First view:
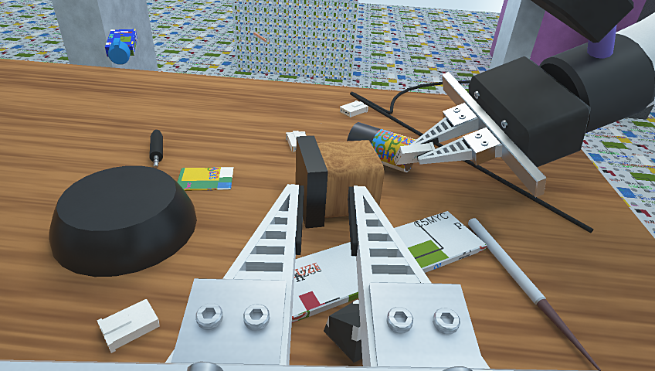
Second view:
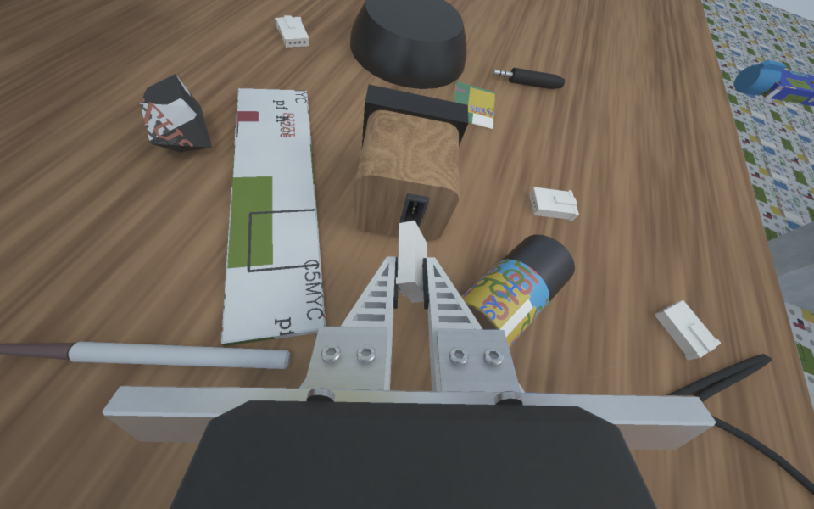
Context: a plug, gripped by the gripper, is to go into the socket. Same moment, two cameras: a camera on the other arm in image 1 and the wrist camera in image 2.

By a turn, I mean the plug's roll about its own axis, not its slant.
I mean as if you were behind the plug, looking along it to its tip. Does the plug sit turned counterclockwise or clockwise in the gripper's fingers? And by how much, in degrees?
20 deg counterclockwise

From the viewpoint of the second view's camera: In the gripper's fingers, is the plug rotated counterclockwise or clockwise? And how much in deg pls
20 deg counterclockwise

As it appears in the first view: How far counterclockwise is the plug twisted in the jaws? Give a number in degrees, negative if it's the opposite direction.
-20

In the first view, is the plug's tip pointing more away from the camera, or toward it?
Toward

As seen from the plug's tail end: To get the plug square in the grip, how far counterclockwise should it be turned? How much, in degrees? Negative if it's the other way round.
-20
